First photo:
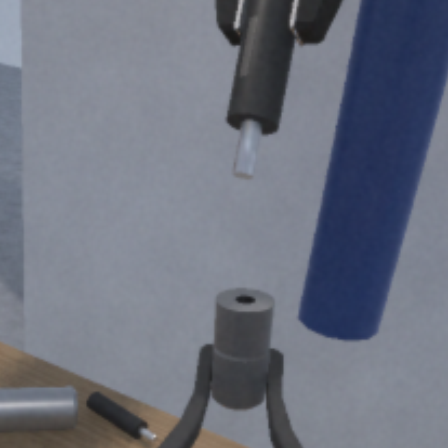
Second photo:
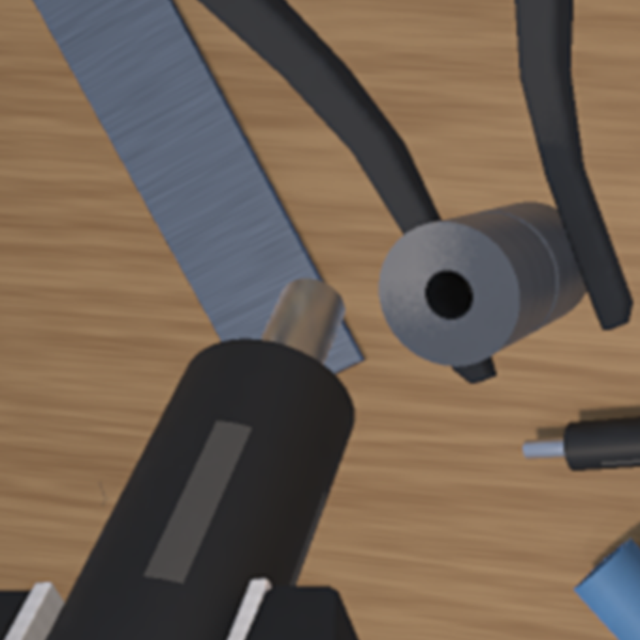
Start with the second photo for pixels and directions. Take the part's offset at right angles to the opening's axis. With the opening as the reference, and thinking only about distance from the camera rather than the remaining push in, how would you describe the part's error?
Closer to the camera than the target
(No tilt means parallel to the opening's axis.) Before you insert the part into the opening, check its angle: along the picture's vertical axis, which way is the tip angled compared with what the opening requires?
Up
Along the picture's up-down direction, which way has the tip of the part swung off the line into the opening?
Upward
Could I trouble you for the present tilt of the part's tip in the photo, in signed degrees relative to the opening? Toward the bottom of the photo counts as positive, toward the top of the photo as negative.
-30°
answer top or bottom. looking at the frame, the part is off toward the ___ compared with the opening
top
